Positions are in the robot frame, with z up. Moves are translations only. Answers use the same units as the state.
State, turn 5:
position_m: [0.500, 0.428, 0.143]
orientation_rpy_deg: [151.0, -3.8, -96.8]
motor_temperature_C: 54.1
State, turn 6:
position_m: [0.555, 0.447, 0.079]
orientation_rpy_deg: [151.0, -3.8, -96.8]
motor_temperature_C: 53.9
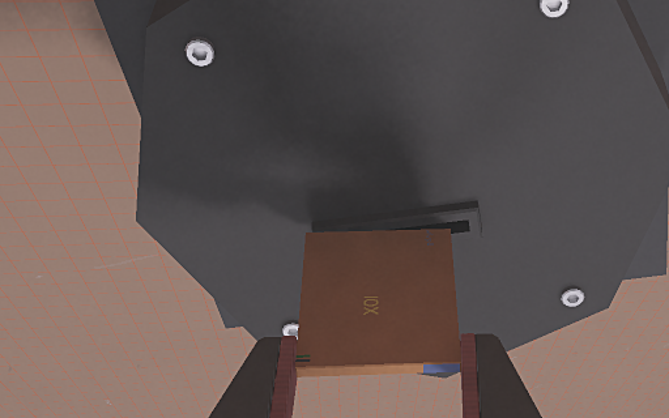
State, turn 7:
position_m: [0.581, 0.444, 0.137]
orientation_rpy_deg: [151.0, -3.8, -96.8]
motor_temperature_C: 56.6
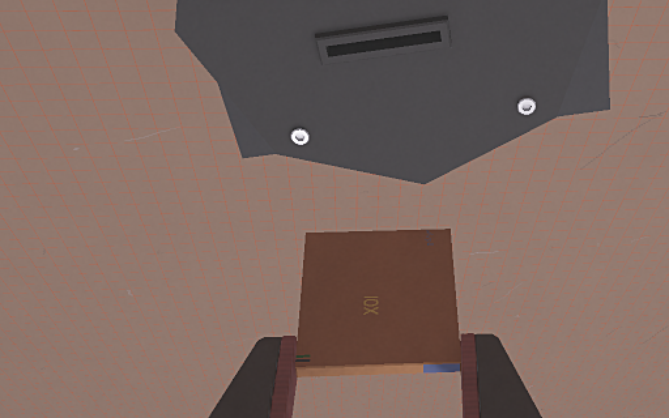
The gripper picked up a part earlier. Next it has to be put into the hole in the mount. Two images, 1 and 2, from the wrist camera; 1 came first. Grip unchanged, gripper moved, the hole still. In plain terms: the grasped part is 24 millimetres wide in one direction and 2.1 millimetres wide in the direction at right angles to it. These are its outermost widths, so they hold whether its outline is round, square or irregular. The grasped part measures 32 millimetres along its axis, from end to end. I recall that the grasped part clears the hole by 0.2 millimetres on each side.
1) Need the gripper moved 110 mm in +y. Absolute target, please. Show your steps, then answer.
Now at [0.581, 0.444, 0.137]
Move by [0.000, 0.110, 0.000]
x: 0.581 + 0.000 = 0.581
y: 0.444 + 0.110 = 0.554
z: 0.137 + 0.000 = 0.137
=> [0.581, 0.554, 0.137]
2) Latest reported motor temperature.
56.6 C
